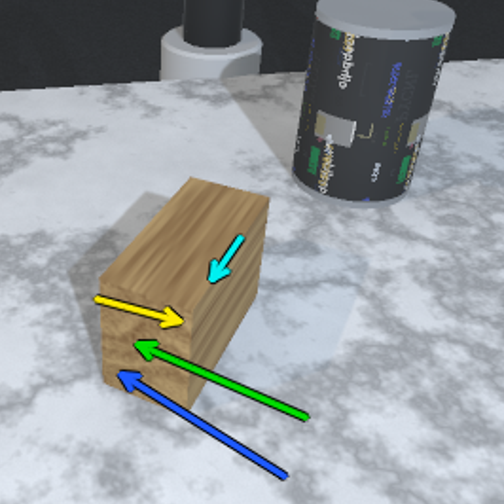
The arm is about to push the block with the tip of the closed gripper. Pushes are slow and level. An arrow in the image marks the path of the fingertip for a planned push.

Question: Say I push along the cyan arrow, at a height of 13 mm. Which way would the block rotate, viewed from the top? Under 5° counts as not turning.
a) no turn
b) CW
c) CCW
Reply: a
